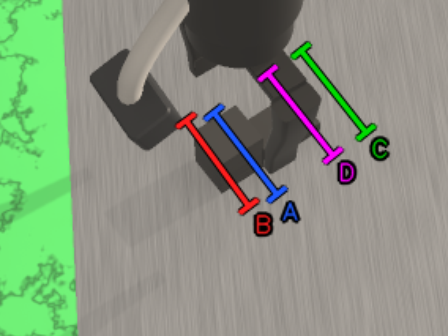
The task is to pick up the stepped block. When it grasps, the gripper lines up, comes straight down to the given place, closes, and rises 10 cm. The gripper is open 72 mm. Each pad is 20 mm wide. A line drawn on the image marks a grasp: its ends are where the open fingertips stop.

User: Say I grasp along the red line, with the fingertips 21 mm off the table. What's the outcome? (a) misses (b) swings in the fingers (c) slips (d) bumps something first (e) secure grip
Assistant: e
